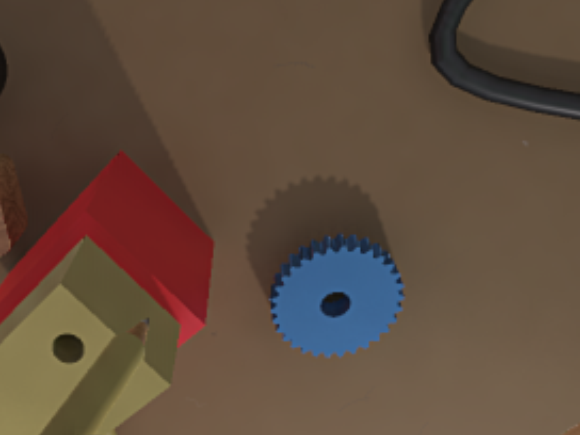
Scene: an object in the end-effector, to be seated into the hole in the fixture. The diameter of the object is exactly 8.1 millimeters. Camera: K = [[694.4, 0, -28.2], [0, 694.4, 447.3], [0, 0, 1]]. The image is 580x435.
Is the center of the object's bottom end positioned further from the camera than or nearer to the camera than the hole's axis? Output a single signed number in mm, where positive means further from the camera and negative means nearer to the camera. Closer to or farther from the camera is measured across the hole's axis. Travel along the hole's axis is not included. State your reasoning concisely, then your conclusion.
Leading end at [147, 319], hole at [68, 348]
Gap along the axis ≈ 6.7 mm
Pushed straight in, it lands at [151, 307]
Its miss has a component of 64.1 px nearer to the camera
Scale that way ≈ 3.64 px/mm
Offset = 64.1 / 3.64 = 17.6 mm
Answer: -17.6
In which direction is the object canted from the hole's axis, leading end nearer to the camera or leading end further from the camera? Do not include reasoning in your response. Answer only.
Nearer
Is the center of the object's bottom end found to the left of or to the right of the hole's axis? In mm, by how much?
16.1 mm right
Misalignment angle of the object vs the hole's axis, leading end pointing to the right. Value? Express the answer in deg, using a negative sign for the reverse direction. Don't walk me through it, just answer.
10
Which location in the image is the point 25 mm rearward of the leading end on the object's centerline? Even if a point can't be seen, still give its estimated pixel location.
[114, 367]
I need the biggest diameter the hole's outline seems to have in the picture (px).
33
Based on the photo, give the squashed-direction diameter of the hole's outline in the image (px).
29
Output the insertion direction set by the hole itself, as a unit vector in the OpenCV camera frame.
[0.30, -0.57, 0.77]
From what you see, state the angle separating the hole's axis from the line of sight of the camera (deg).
29
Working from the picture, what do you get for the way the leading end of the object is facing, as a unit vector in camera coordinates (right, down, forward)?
[0.46, -0.53, 0.71]
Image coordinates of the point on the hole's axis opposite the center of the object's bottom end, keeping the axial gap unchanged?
[63, 360]
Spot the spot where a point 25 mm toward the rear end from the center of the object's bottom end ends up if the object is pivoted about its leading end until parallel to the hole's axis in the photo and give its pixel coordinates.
[134, 371]
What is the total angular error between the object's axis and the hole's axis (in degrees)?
10
